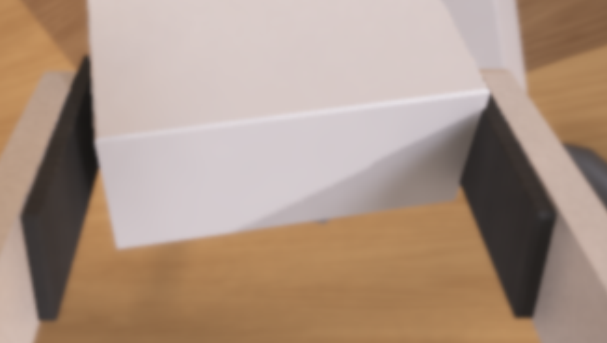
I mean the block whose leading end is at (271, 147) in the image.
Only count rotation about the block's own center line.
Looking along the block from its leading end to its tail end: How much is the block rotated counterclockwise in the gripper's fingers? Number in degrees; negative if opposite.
-9.6
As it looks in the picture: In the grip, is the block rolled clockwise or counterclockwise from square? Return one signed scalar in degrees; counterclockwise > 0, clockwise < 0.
9.6
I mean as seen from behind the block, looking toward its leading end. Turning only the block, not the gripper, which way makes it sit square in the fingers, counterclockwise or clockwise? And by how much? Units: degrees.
clockwise, 9.6°
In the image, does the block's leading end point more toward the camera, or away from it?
away
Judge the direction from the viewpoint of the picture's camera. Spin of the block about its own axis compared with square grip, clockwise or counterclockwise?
counterclockwise
